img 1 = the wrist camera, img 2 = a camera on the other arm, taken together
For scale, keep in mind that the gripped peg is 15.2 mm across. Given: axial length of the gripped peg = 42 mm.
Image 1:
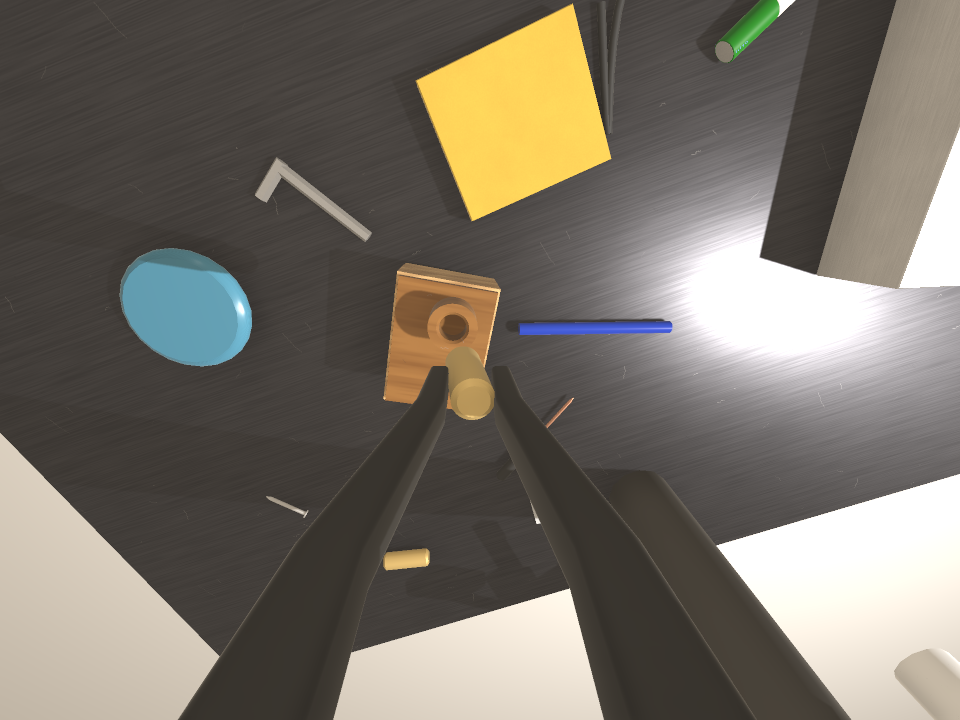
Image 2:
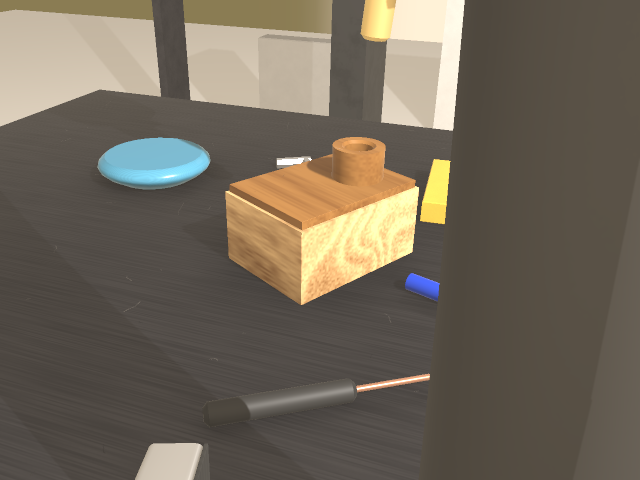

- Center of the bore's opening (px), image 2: (359, 145)
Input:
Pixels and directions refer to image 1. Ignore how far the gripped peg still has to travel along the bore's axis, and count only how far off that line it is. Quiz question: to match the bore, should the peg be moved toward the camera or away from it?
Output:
Away from it
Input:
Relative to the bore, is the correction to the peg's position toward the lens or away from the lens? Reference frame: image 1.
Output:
Away from the lens
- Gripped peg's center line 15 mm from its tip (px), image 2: (379, 8)
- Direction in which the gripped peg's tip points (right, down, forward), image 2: [-0.11, 0.88, 0.46]
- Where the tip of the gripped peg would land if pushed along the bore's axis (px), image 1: (460, 325)
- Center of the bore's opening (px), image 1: (452, 328)
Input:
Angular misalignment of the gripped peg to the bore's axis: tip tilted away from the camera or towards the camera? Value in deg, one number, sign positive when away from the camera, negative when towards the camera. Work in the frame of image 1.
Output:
3
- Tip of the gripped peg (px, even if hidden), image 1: (462, 361)
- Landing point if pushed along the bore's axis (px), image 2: (368, 146)
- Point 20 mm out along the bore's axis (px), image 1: (452, 339)
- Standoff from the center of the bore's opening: 57 mm
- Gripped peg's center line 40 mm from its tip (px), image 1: (473, 399)
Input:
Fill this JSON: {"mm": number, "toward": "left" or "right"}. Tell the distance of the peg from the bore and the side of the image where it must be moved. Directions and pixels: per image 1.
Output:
{"mm": 5, "toward": "left"}
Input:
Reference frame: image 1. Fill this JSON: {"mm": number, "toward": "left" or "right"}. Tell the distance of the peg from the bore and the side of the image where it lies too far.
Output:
{"mm": 5, "toward": "right"}
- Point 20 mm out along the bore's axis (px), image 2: (360, 110)
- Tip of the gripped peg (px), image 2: (374, 39)
